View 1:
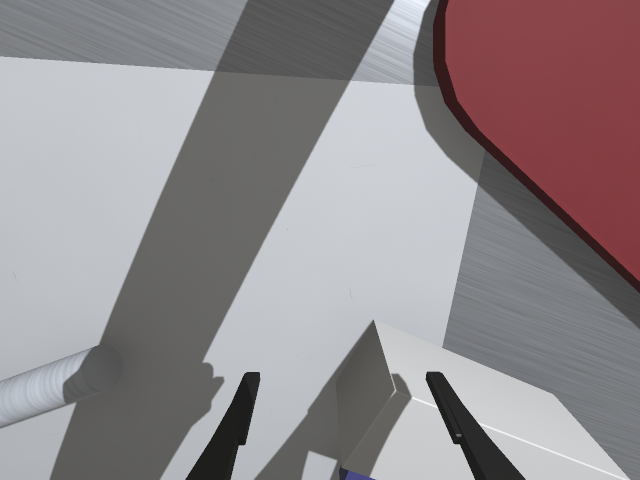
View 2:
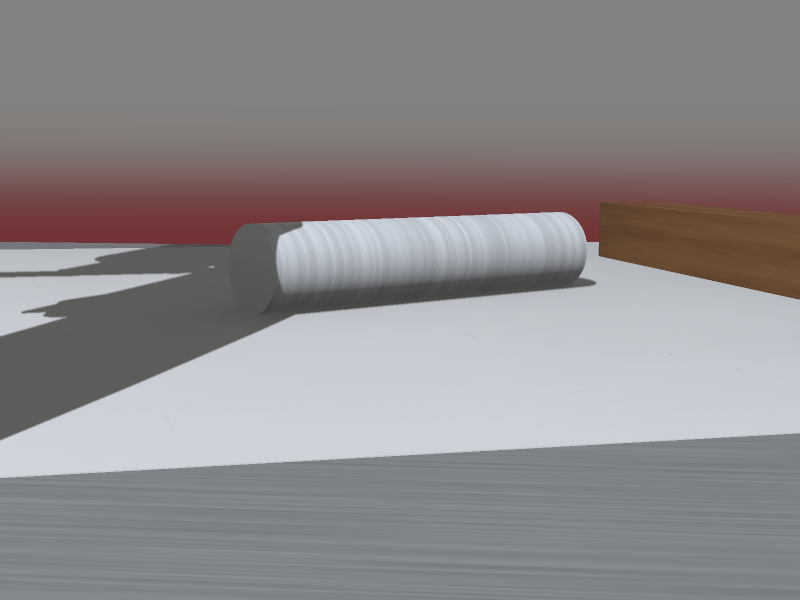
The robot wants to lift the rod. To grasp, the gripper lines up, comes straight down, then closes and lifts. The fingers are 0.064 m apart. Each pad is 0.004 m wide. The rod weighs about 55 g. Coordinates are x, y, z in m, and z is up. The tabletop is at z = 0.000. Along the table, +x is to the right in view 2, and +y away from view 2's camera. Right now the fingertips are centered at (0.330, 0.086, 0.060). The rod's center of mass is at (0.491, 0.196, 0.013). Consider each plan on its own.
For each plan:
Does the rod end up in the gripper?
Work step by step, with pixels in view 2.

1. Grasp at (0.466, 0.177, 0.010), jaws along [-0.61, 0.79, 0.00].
Open fingertips: (279, 263) and (402, 282)
Their height above the table: 0.010 m
Way in: clear.
The fingers overlap it by 0.015 m from their tips.
Width at the pads: 0.024 m
Once gripped, the pads press on it head-on.
Weight: about 55 g
Center of mass: (421, 258), 0.032 m horizontally from the middle of where it's gripped
The pads can hold that.
Answer: Yes.

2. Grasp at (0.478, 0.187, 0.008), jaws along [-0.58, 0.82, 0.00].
Open fingertips: (322, 268) and (441, 287)
Their height above the table: 0.008 m
Way in: clear.
The fingers overlap it by 0.018 m from their tips.
Width at the pads: 0.024 m
Once gripped, the pads press on it head-on.
Weight: about 55 g
Center of mass: (421, 258), 0.016 m horizontally from the middle of where it's gripped
The pads can hold that.
Answer: Yes.
